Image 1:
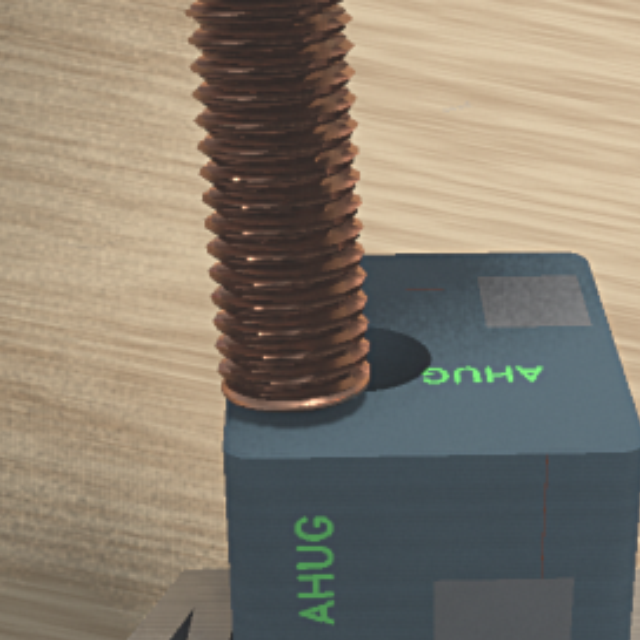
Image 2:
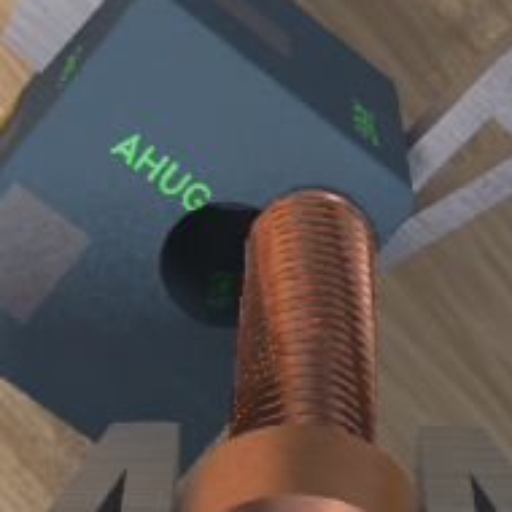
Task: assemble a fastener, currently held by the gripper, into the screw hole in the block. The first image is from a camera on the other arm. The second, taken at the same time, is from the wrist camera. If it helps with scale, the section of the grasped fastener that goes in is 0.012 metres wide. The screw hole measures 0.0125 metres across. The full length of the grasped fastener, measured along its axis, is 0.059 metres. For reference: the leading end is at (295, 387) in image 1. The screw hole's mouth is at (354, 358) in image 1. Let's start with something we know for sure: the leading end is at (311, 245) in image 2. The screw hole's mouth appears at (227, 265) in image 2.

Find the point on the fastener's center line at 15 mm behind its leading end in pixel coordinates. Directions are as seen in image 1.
(281, 198)
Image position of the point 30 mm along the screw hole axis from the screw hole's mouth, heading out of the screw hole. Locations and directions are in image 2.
(218, 395)
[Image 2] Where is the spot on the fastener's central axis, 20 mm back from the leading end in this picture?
(307, 348)
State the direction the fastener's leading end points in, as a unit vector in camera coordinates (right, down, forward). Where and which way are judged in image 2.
[0.01, -0.51, 0.86]
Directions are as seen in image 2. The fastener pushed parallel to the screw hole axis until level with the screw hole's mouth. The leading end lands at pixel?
(311, 243)
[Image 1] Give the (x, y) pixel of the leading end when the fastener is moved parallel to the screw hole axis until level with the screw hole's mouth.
(295, 395)
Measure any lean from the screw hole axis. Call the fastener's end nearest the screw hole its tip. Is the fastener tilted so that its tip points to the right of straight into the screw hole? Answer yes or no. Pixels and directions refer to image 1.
yes
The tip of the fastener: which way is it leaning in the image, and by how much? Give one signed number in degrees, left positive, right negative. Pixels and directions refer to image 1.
-2°
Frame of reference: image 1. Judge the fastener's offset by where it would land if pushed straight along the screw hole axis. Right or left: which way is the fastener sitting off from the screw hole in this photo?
left
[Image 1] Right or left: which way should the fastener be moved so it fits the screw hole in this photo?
right
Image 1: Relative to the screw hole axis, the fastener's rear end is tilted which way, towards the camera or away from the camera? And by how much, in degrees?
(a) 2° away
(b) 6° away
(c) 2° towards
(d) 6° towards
b
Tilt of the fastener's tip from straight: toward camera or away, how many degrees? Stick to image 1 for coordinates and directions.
Toward, 6°
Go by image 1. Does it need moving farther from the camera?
Yes.
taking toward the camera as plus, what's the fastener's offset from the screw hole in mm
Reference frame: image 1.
+6.6 mm
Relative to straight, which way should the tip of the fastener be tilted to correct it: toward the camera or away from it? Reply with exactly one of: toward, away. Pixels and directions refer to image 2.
away
